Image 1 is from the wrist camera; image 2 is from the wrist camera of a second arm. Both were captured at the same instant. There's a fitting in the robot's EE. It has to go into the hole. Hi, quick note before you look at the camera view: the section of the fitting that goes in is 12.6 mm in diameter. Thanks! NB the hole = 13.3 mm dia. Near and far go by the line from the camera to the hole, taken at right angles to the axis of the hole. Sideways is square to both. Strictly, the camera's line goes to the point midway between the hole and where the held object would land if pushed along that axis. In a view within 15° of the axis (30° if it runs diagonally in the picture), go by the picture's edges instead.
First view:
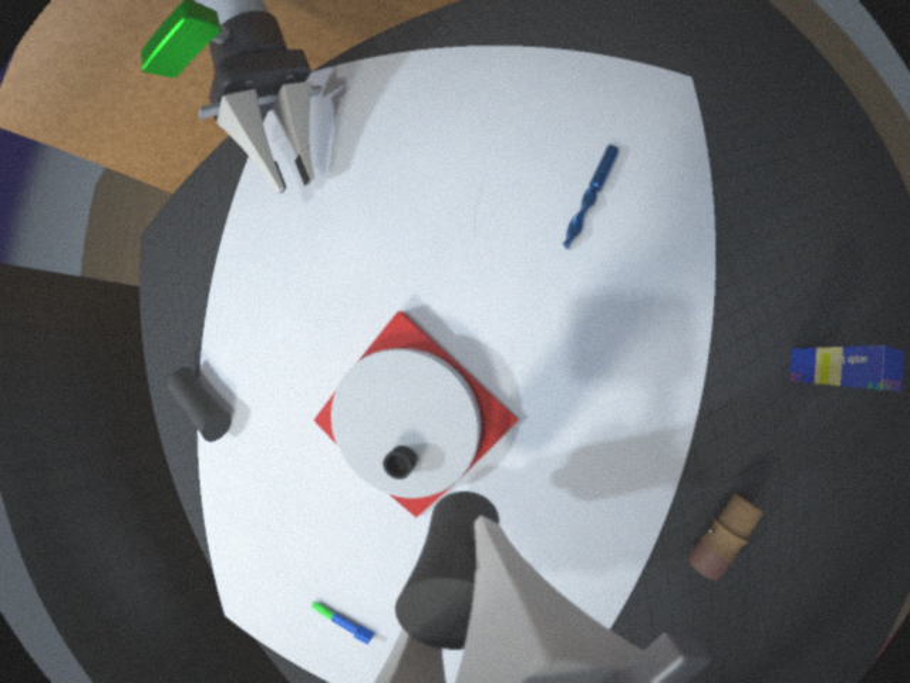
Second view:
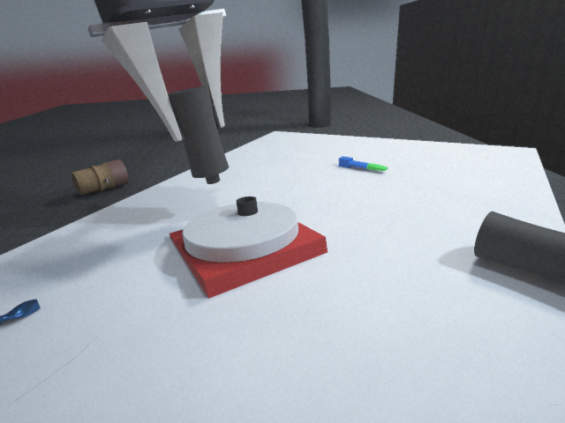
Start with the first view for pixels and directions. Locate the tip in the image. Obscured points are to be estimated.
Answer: (466, 512)

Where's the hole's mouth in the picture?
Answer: (396, 466)

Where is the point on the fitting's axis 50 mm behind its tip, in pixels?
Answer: (458, 565)

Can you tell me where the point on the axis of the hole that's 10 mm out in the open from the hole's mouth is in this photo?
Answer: (390, 473)

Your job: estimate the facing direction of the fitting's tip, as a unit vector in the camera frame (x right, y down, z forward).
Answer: [0.10, 0.07, 0.99]

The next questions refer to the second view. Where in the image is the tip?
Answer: (213, 181)

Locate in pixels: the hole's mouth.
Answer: (246, 199)

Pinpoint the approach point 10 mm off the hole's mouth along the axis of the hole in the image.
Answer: (244, 188)

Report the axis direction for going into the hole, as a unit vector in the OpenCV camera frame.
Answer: [0.10, 0.93, 0.34]

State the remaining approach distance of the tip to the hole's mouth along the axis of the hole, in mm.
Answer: 9.5 mm

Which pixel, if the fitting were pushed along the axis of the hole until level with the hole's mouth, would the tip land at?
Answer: (215, 191)

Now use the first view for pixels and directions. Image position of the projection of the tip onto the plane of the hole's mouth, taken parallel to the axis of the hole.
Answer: (468, 504)

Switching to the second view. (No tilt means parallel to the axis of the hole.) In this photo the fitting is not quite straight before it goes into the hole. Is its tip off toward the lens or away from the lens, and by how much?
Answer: Away from the lens, 3°

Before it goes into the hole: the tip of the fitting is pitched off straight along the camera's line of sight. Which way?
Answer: Away from the lens

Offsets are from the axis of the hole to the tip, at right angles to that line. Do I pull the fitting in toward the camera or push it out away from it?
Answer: Pull it in toward the camera, 37.1 mm.

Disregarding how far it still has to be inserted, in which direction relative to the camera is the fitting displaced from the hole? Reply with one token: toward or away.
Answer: away

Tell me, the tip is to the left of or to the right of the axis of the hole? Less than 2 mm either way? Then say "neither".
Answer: Left

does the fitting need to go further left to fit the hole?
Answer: no

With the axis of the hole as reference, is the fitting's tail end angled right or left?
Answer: Left

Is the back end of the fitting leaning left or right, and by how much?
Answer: Left, 6°
